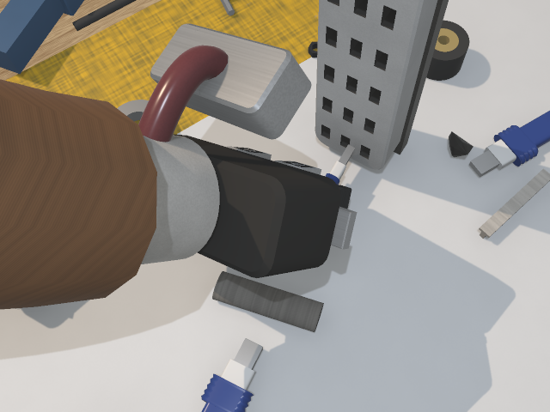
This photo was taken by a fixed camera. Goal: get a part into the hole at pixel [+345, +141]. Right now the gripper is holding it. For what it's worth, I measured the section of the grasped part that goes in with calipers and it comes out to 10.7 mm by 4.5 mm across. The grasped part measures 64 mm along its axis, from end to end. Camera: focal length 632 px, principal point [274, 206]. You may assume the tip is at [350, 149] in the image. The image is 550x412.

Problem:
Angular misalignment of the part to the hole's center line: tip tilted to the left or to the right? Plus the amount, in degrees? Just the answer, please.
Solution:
3 degrees left

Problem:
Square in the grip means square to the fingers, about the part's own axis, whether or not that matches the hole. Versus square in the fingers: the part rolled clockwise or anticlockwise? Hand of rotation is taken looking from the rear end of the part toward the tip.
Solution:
Clockwise

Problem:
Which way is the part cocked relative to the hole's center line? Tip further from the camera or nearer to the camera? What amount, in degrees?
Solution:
3 degrees nearer

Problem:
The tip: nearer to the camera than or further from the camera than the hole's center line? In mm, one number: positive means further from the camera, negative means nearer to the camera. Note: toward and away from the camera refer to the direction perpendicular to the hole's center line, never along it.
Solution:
2.6

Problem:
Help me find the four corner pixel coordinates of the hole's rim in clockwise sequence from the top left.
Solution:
[341, 134], [350, 138], [348, 149], [340, 144]

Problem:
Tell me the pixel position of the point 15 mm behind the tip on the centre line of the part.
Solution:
[338, 169]

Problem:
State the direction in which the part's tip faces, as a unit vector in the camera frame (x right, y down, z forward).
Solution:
[0.50, -0.82, 0.29]

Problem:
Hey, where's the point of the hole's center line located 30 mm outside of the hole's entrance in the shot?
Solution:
[318, 180]

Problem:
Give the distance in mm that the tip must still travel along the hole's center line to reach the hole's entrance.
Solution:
0.9 mm

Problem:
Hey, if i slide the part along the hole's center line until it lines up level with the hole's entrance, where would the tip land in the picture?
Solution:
[351, 148]
